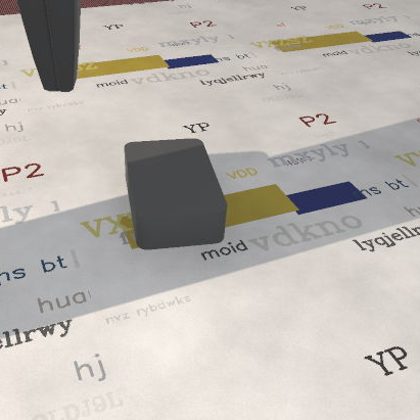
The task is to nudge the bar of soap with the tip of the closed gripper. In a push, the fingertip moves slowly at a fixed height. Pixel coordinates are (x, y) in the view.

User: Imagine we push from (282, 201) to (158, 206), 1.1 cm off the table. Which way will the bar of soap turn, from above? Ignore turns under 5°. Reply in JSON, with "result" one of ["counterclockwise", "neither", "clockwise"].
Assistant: {"result": "clockwise"}
